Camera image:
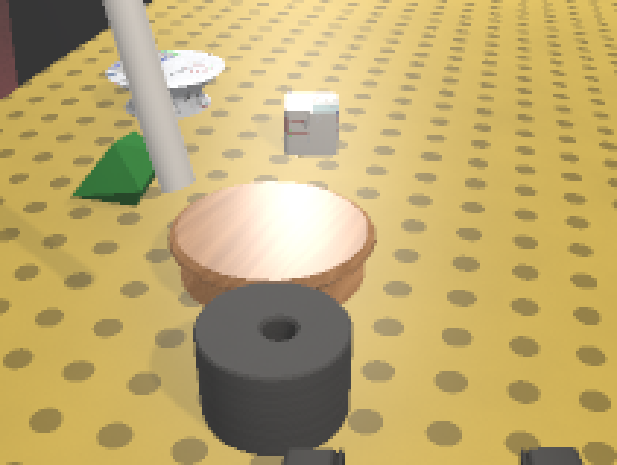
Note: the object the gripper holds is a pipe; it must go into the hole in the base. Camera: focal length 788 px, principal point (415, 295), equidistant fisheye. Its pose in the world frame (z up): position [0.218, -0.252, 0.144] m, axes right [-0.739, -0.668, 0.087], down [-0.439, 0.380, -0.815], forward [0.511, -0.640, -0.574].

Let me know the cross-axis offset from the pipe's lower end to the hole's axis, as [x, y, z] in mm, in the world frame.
[-23.9, -10.6, 0.0]
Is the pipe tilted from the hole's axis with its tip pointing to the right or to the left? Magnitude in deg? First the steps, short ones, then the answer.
Tip at (178, 185)
30 mm back along its center line: (140, 62)
If it were straight, that would be at (171, 62)
The difference has a component of 32.9 px to the left
At about 4.49 px/mm, that's 32.9 / 4.49 = 7.3 mm
Its top leans asin(7.3 / 30) = 14° that way, so its tip points to the right
So: Right, 14°
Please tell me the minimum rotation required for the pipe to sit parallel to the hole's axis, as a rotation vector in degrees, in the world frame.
[5, -17, 0]
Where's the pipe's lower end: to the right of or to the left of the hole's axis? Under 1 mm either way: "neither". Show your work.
Tip at (178, 185), hole at (279, 327)
Gap along the axis ≈ 33.1 mm
Pushed straight in, it lands at (188, 300)
Its miss has a component of 89.3 px to the left
Scale that way ≈ 3.99 px/mm
Offset = 89.3 / 3.99 = 22.4 mm
So: Left
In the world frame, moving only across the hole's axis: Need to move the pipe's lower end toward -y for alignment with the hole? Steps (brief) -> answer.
Move to the right ≈ 22.4 mm, along [-0.57, -0.82, 0.00]
Move further from the camera ≈ -13.5 mm, along [0.82, -0.57, 0.00]
y: 22.4 × -0.82 + -13.5 × -0.57 = -10.7 mm
So: Yes
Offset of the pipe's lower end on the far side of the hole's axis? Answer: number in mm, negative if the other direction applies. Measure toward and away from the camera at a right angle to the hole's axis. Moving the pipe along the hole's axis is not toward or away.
13.5
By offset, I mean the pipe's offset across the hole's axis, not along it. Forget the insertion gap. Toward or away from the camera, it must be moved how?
Toward the camera
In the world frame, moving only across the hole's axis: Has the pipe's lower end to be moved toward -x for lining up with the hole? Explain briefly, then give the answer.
Move to the right ≈ 22.4 mm, along [-0.57, -0.82, 0.00]
Move further from the camera ≈ -13.5 mm, along [0.82, -0.57, 0.00]
x: 22.4 × -0.57 + -13.5 × 0.82 = -23.8 mm
So: Yes
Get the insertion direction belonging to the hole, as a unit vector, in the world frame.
[0.00, 0.00, -1.00]
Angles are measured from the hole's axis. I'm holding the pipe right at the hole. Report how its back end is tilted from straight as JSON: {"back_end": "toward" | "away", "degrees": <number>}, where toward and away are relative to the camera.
{"back_end": "away", "degrees": 11}
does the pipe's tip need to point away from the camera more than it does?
yes
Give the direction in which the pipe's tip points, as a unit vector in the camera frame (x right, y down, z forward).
[0.20, 0.87, 0.45]
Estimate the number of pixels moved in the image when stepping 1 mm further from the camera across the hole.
2.5
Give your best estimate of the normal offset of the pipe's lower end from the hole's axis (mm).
26.1 mm
